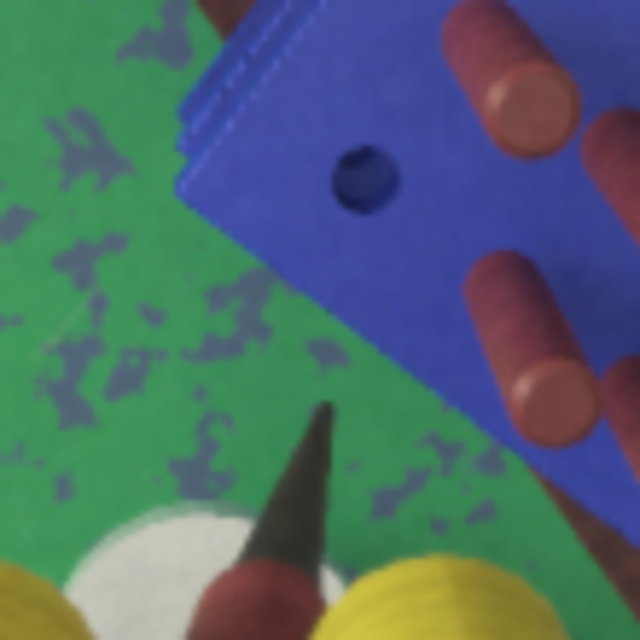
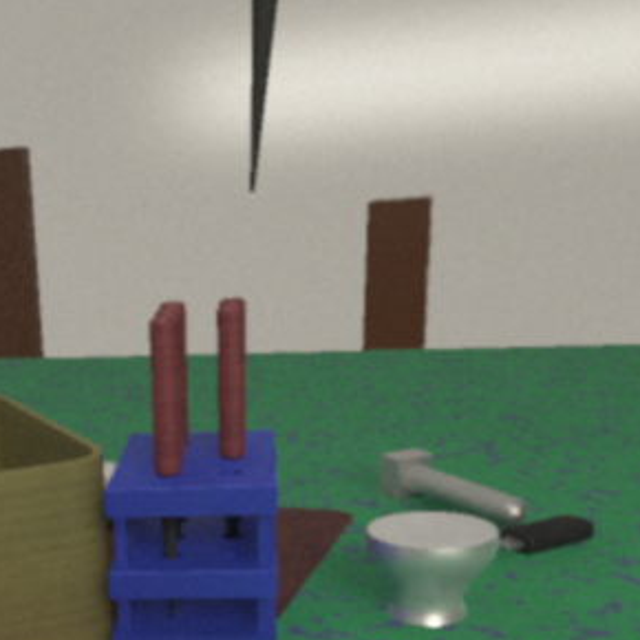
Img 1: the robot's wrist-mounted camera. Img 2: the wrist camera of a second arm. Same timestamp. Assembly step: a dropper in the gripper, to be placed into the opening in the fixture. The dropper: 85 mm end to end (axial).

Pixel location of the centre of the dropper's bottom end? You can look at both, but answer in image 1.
[326, 408]
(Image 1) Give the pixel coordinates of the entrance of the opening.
[365, 180]
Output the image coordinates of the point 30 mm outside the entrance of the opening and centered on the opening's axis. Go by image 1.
[386, 250]
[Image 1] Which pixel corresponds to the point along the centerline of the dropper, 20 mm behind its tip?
[301, 494]
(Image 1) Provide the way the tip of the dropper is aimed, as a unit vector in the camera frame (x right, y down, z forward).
[0.18, -0.38, 0.91]
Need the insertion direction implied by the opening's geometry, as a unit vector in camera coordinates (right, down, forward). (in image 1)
[0.05, -0.38, 0.92]
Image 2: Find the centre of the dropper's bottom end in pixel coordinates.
[252, 192]
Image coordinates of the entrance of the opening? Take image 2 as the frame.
[230, 472]
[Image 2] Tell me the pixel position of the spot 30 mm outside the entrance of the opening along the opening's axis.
[230, 361]
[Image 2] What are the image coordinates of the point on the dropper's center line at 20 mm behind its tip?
[258, 101]
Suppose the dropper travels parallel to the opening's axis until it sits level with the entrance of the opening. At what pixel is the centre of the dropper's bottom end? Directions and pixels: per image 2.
[252, 476]
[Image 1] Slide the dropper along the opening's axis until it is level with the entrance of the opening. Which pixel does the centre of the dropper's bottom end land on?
[293, 202]
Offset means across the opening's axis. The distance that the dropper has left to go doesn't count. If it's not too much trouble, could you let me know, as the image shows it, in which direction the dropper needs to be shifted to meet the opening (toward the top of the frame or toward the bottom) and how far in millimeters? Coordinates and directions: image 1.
Toward the top of the frame, 2.1 mm
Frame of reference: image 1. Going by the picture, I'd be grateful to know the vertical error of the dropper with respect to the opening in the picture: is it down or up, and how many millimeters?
Down, 2.1 mm
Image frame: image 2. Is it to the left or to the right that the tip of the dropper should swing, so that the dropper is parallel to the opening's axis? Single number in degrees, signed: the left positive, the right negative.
-4.0
